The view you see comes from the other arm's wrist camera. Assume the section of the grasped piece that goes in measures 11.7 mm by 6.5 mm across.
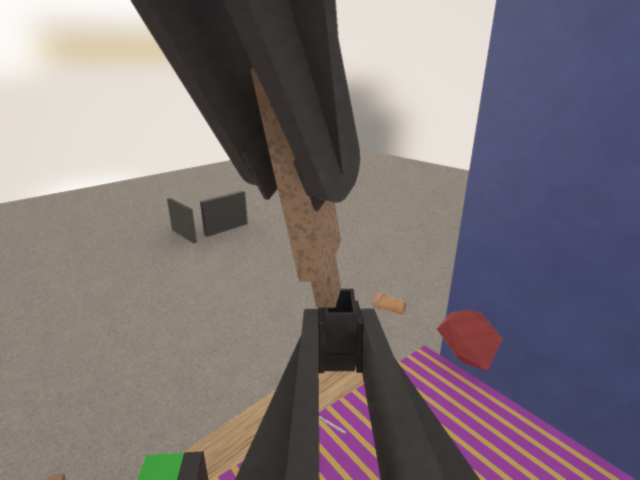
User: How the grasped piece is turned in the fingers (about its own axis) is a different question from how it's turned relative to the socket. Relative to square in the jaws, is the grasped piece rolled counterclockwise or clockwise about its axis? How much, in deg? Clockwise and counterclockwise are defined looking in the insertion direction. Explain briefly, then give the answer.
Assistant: Across its tip, its midline runs from (320, 297) to (338, 297)
Square in the fingers, that would run from (321, 295) to (336, 299)
So it's rolled about 22° counterclockwise
Answer: 22° counterclockwise
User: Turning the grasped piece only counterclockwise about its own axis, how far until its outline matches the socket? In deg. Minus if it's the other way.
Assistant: 12
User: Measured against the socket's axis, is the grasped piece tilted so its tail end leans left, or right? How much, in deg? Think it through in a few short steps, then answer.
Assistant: Tip at (329, 297)
30 mm back along its center line: (313, 217)
If it were straight, that would be at (329, 215)
The difference has a component of 16.0 px left
At about 3.24 px/mm, that's 16.0 / 3.24 = 4.9 mm
Its tail end leans asin(4.9 / 30) = 9° that way, so its tip points right
Answer: 9° left
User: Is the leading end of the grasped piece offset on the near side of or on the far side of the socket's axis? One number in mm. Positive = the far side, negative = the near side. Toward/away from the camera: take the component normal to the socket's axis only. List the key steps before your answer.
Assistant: Tip at (329, 297), socket at (339, 300)
Gap along the axis ≈ 0.9 mm
Pushed straight in, it lands at (329, 299)
Its miss has a component of 0.9 px to the far side
Scale that way ≈ 1.63 px/mm
Offset = 0.9 / 1.63 = 0.6 mm
Answer: 0.6
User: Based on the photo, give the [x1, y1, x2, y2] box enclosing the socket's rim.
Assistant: [327, 290, 353, 312]
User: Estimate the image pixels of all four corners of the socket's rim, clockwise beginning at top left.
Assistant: (327, 290), (350, 290), (353, 312), (328, 312)
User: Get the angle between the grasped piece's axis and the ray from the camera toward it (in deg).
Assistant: 57
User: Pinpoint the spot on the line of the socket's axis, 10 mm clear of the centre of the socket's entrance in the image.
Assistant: (340, 275)
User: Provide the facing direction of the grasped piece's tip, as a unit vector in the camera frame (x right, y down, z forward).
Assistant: [0.17, 0.89, 0.42]
